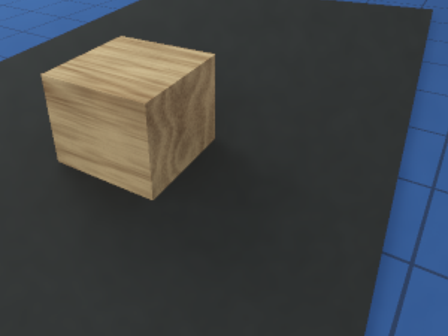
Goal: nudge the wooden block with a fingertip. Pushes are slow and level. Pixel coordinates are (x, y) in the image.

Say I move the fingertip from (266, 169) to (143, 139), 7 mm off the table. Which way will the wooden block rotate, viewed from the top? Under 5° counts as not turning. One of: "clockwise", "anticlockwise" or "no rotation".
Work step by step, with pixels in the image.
In the image, it goes mostly left.
The center of mass is at (135, 108). Projected to the push's height, it's at (137, 138).
The push's line passes through the center of mass.
Pushing left, through the center of mass, slides it with almost no turn.
Answer: no rotation
